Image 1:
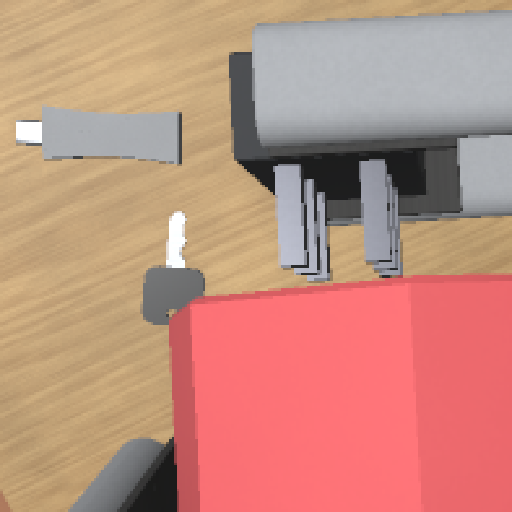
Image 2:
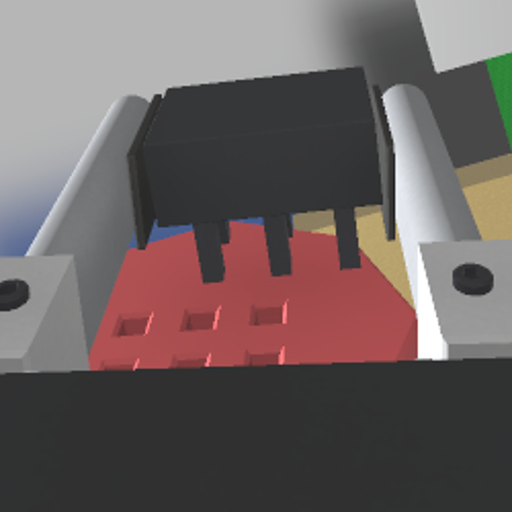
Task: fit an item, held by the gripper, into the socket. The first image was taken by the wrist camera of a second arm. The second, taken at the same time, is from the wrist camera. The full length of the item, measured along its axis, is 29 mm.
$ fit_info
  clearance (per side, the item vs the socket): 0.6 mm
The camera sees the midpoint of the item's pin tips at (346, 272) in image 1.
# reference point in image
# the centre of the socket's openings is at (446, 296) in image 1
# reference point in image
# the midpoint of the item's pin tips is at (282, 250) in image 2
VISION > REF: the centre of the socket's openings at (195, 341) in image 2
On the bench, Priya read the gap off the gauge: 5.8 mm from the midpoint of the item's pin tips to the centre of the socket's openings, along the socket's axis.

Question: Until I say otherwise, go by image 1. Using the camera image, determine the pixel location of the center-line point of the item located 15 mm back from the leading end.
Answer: (341, 175)
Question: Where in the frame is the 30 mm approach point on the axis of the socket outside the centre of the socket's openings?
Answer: (434, 84)
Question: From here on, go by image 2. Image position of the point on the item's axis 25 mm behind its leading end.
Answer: (264, 125)
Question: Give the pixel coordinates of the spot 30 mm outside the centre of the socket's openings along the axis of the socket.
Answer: (164, 180)
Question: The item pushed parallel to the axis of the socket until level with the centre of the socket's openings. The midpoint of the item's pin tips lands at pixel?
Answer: (286, 278)
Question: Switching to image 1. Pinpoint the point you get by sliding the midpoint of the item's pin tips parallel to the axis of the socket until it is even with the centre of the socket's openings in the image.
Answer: (348, 309)
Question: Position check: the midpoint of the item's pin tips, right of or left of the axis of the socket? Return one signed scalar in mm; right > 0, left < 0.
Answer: -14.4
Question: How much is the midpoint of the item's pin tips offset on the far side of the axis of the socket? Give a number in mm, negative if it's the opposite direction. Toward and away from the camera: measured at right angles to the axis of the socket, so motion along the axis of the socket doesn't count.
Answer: 16.2
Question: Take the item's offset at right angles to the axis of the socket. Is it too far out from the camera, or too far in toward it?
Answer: Too far out from the camera, 16.2 mm.
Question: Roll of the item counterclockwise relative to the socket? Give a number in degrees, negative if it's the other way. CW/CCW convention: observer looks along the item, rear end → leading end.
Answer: 2
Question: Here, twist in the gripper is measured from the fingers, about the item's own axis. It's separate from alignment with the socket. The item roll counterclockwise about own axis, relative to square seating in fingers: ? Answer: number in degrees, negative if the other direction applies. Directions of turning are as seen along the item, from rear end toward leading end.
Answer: 0
